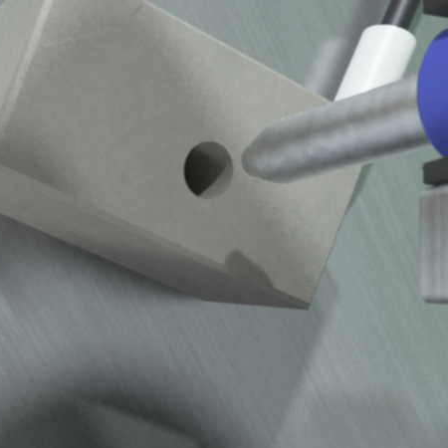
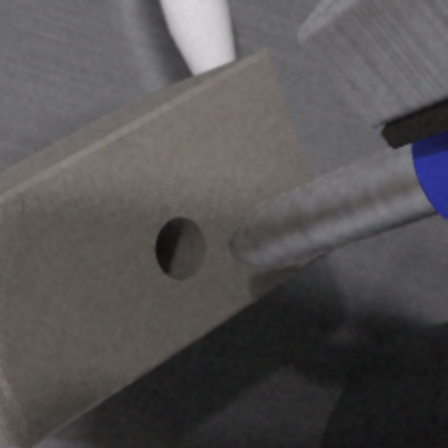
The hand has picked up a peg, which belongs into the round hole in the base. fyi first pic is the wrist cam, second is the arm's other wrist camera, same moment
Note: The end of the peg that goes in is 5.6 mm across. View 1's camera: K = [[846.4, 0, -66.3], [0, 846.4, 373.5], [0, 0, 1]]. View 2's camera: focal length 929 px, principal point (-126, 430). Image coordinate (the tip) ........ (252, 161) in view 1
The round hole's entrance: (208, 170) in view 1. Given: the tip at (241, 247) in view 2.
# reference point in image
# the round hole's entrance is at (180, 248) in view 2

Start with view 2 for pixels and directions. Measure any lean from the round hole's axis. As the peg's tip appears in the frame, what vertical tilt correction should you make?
Tip tilted up
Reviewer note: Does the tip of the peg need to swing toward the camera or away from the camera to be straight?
The tip needs to swing 2° away from the camera.
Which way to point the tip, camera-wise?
Away from the camera.
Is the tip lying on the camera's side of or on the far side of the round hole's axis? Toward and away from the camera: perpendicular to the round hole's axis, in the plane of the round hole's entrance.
camera's side
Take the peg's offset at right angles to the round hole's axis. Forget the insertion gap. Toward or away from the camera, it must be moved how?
Away from the camera
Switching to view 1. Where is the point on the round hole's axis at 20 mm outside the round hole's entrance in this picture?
(351, 145)
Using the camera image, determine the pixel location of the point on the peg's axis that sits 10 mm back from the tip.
(343, 134)
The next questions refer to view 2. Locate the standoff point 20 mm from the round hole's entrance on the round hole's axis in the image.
(360, 223)
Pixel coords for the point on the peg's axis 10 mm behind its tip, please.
(337, 209)
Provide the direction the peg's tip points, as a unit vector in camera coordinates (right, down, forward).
[-0.37, 0.10, 0.92]
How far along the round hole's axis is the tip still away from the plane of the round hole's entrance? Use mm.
8.5 mm
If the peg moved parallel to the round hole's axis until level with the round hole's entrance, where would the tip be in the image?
(175, 255)
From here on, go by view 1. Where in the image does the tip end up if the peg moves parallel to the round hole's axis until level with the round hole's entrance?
(201, 170)
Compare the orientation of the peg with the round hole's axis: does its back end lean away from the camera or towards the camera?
away
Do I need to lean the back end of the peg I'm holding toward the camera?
Yes.
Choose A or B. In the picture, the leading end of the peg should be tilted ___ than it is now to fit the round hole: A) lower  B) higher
B
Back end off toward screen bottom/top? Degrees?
Toward screen top, 5°
